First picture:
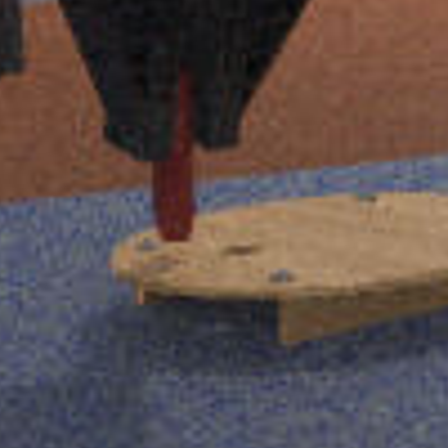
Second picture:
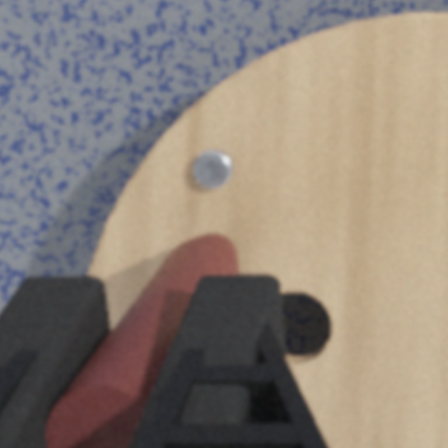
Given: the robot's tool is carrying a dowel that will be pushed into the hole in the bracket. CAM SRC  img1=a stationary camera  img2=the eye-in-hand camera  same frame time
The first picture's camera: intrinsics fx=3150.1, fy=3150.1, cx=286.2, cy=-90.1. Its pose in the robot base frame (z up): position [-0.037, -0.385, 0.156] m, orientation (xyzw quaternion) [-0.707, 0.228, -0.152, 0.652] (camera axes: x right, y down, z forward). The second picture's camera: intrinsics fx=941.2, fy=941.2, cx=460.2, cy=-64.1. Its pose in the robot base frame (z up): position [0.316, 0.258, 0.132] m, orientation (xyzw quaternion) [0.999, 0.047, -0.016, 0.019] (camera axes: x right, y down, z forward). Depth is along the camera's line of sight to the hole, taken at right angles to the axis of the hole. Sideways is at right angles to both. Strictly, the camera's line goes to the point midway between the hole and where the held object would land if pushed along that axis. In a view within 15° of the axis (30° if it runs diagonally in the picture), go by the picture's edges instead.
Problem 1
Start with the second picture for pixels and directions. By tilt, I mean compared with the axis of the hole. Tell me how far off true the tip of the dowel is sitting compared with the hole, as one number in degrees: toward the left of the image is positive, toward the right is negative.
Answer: 3°

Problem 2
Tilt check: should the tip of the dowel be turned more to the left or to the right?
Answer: right

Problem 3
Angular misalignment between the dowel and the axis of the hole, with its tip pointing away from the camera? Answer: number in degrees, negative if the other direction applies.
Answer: -1

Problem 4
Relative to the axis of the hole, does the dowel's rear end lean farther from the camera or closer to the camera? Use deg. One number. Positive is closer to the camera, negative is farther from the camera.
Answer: -1

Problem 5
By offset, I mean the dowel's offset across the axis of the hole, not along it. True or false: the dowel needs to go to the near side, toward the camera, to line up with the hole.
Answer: False

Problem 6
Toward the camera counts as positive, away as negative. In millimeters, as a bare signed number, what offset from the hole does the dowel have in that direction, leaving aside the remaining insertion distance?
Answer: 3.8

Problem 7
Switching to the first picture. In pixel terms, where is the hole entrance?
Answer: [240, 250]

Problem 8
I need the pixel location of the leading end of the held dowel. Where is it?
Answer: [175, 239]

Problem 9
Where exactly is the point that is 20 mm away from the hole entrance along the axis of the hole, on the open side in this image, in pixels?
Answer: [232, 159]

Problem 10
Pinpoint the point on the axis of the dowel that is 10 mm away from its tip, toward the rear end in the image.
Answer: [174, 194]

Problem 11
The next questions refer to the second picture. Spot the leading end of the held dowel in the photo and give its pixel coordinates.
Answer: [213, 256]

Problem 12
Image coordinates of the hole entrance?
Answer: [295, 327]

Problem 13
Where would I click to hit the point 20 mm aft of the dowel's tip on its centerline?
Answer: [163, 336]

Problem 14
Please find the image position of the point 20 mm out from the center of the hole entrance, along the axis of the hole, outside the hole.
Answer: [256, 411]

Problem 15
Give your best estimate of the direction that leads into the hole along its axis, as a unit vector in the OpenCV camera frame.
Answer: [0.03, -0.04, 1.00]

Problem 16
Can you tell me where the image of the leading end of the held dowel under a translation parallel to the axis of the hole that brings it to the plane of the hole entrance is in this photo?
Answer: [219, 247]

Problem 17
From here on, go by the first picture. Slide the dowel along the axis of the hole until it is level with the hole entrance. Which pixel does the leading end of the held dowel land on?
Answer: [176, 253]

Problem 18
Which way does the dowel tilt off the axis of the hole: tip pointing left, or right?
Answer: left

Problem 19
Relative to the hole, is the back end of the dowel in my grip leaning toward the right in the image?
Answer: Yes
